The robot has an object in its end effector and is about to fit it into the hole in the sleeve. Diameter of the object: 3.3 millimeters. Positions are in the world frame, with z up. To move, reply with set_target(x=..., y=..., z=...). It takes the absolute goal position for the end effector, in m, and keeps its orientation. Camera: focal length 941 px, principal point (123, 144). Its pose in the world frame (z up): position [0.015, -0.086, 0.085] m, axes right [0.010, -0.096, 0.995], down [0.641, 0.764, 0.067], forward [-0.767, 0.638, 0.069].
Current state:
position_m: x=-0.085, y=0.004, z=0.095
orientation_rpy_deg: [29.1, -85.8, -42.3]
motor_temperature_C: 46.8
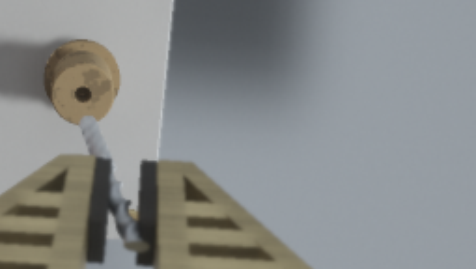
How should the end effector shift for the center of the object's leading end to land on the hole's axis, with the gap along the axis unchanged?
set_target(x=-0.085, y=0.005, z=0.094)
